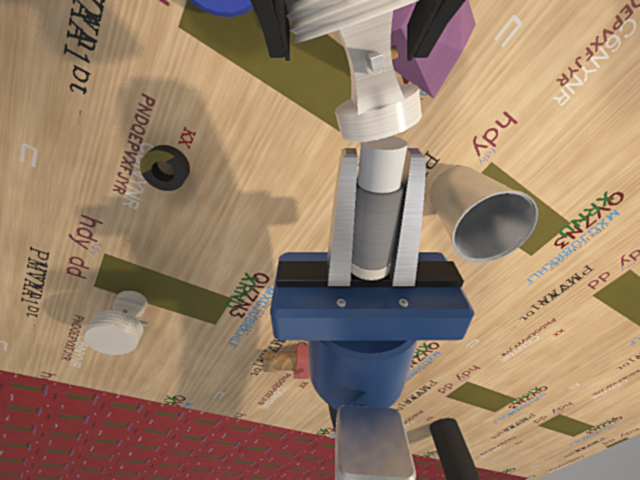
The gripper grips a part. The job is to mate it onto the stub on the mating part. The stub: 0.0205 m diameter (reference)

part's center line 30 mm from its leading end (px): [363, 35]
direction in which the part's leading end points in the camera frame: [0.29, 0.78, 0.55]
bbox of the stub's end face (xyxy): [360, 134, 407, 149]

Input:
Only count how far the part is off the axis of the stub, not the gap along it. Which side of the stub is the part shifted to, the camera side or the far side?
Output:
The camera side, 16.8 mm.

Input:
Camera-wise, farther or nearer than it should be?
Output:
Nearer
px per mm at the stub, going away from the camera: 0.7
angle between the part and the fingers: 56°
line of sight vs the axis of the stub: 72°
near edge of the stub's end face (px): [383, 149]
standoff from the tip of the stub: 11.8 mm

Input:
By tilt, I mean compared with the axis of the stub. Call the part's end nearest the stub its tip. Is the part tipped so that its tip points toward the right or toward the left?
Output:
Its tip points toward the right.

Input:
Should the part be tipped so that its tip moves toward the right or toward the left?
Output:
Its tip should move toward the left.
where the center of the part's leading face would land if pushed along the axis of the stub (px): [376, 155]
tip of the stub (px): [383, 142]
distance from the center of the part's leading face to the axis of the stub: 17.0 mm
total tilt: 17°
